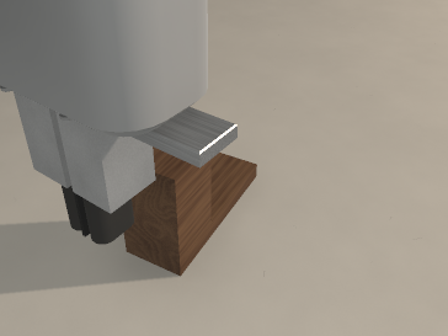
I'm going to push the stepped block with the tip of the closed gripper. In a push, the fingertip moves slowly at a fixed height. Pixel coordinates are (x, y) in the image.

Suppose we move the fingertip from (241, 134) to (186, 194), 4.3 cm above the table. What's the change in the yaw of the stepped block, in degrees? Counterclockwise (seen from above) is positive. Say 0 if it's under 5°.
-21
